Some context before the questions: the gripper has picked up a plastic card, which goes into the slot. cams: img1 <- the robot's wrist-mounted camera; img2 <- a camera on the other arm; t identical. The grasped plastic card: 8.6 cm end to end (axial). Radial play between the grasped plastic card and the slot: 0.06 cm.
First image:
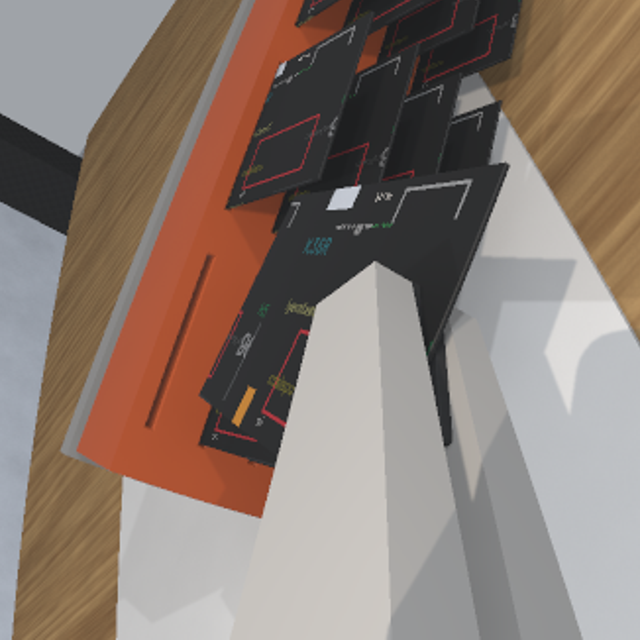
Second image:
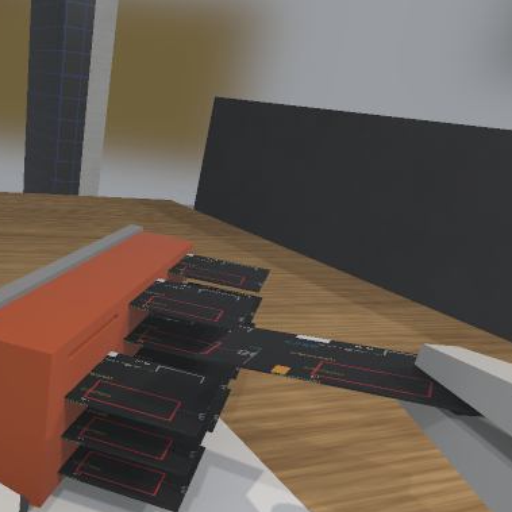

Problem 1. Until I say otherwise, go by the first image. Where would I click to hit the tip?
(248, 295)
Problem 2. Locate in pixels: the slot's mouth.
(180, 340)
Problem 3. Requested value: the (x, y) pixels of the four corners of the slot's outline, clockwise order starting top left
(208, 255), (214, 258), (152, 427), (146, 425)
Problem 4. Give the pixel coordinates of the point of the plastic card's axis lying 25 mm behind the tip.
(285, 303)
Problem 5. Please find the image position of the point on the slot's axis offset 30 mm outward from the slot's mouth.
(225, 341)
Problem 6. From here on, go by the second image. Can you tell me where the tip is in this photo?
(218, 340)
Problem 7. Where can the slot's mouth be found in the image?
(95, 334)
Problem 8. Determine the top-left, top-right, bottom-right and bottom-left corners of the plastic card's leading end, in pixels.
(194, 355), (239, 325), (238, 327), (193, 357)
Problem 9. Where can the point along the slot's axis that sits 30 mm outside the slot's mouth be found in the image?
(166, 352)
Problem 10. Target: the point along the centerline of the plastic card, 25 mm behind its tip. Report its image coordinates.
(282, 351)
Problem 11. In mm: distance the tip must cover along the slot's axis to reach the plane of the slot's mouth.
47.6 mm
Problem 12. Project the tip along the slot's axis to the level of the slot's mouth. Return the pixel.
(105, 313)
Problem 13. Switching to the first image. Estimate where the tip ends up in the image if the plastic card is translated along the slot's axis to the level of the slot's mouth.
(174, 301)
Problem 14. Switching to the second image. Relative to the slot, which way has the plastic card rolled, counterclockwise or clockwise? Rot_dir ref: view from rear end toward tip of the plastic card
clockwise
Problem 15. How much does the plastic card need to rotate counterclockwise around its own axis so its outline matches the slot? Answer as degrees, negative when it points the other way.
+3
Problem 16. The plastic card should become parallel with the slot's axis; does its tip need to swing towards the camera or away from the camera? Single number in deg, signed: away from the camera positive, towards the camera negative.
-11
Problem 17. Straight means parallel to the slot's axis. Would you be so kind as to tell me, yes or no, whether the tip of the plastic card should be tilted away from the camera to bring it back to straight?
No
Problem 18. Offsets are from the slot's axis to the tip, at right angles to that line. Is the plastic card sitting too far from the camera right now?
Yes
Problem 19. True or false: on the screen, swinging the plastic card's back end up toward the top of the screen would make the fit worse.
True
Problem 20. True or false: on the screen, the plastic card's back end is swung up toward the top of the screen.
True
